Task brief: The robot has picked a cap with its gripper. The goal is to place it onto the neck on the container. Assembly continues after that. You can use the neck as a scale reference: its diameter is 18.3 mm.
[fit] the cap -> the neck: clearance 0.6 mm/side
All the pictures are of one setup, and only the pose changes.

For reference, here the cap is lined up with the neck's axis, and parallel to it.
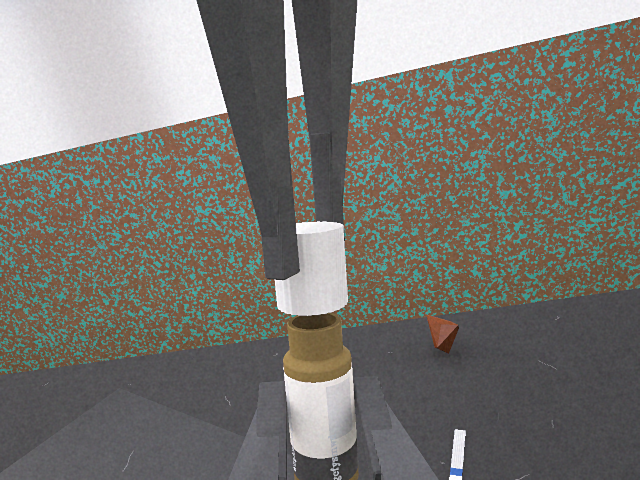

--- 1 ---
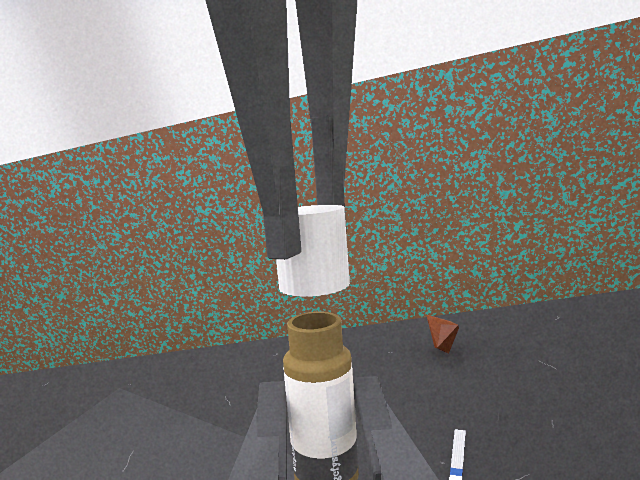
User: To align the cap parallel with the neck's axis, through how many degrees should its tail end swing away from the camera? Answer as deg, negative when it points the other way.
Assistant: 0

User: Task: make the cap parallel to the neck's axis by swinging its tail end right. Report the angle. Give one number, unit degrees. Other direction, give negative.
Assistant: 0

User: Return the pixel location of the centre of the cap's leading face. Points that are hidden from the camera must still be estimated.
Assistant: (314, 285)

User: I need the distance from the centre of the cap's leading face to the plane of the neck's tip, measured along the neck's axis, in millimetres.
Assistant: 11.8 mm

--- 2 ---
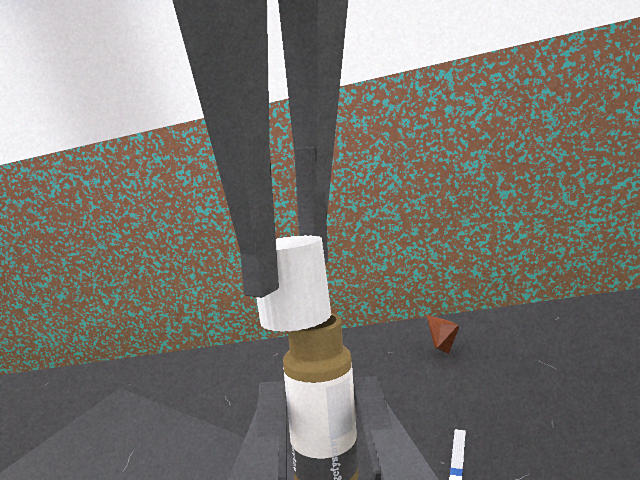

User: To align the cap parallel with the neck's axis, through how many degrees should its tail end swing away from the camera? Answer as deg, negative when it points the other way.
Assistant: -2

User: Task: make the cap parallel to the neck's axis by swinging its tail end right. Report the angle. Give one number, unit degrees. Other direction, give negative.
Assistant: 3

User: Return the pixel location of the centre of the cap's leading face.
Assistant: (296, 317)

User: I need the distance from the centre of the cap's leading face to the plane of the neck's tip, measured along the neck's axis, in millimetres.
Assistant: 2.0 mm

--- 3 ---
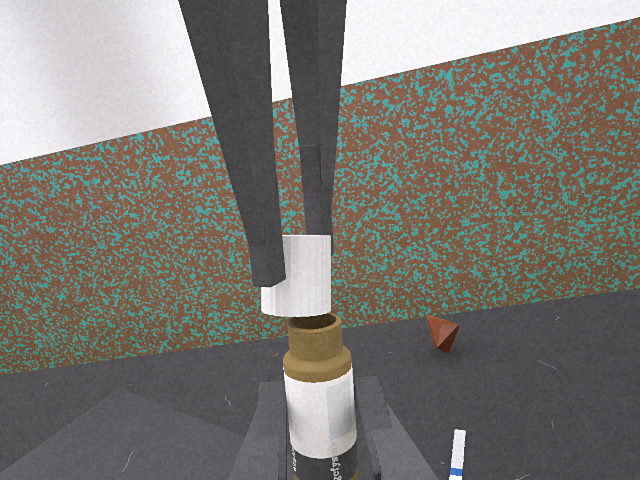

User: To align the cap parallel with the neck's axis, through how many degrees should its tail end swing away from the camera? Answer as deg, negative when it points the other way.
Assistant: -9

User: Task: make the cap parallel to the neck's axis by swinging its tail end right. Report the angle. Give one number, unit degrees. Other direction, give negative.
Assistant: -5

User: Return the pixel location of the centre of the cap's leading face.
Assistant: (296, 310)

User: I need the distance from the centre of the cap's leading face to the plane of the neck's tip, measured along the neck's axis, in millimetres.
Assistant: 3.1 mm

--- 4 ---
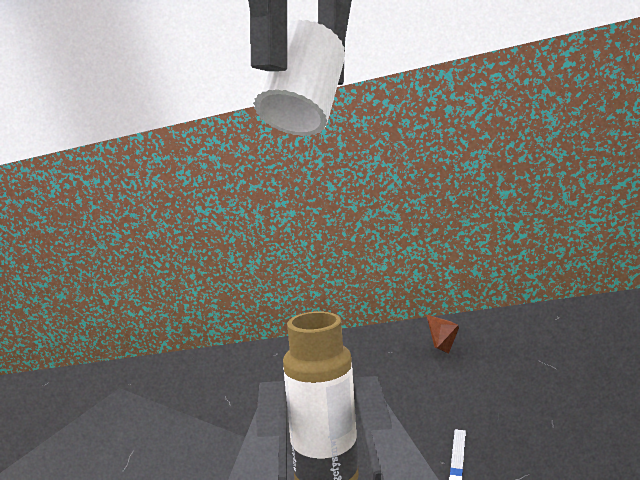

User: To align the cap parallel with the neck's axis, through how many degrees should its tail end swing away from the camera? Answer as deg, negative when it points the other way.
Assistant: -28

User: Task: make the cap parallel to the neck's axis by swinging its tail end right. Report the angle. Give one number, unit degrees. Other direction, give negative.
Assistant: -19

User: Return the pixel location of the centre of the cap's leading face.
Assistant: (290, 114)

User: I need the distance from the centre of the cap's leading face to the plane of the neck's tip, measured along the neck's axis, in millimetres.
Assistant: 67.5 mm

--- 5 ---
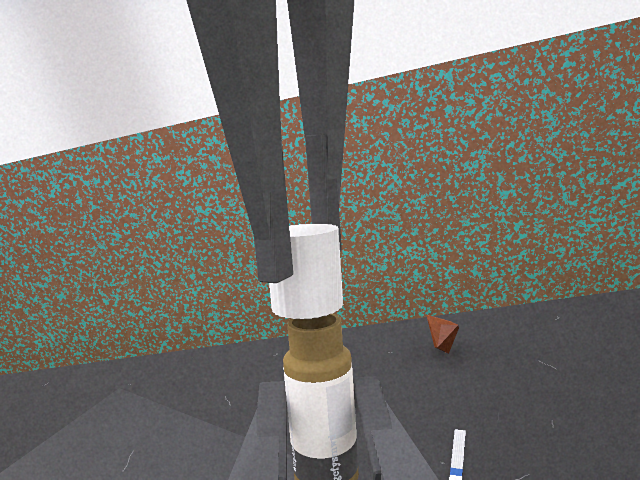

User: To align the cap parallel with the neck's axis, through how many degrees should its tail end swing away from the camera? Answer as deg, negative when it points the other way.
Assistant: 0

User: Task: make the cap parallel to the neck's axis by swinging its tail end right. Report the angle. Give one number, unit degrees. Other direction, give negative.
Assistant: 0

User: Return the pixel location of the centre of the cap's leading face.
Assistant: (307, 305)

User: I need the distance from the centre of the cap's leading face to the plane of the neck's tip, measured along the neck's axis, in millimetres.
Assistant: 5.8 mm

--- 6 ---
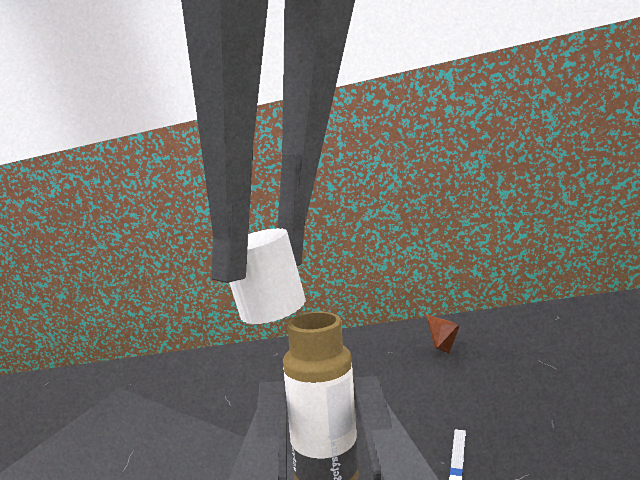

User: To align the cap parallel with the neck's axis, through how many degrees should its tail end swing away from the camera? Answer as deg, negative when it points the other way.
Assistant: 3

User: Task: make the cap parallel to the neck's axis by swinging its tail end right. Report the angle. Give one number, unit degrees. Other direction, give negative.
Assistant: 10

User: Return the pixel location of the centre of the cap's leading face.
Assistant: (273, 307)

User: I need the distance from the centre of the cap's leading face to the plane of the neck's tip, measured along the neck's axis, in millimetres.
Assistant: 2.9 mm

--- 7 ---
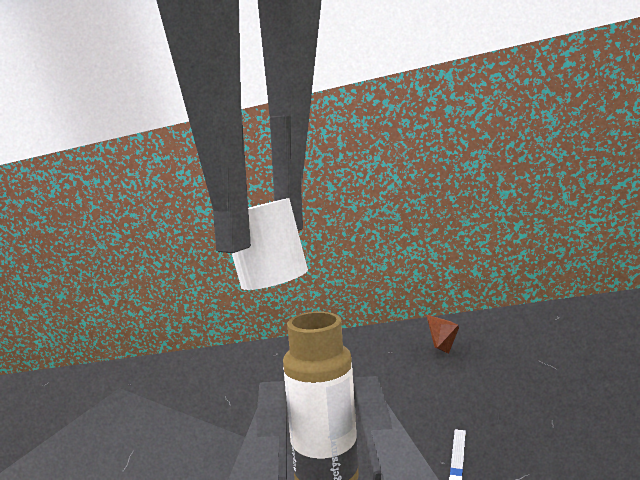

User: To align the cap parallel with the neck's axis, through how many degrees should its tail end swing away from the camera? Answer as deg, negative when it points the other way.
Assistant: -4

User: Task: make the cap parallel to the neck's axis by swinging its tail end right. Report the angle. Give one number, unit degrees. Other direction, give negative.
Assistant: 10

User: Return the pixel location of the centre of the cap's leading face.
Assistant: (274, 278)

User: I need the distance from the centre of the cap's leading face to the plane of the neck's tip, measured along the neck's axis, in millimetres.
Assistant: 13.8 mm
